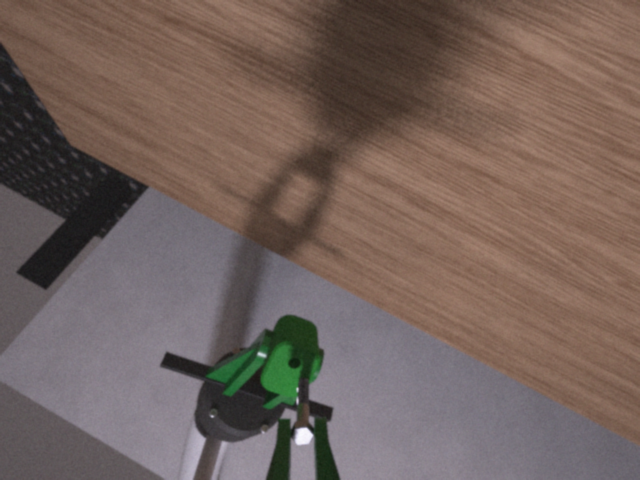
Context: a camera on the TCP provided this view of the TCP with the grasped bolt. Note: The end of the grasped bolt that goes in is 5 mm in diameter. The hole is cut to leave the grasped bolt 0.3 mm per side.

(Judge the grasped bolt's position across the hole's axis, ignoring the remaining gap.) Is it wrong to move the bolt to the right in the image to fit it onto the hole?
Yes

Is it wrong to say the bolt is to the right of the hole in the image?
No

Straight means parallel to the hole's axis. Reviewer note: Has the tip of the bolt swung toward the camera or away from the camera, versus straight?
The tip has swung 3° away from the camera.

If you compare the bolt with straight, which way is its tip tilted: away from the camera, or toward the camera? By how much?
Away from the camera, 3 degrees

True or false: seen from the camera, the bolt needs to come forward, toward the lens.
True

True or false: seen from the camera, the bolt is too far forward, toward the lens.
False

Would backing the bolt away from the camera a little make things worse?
Yes
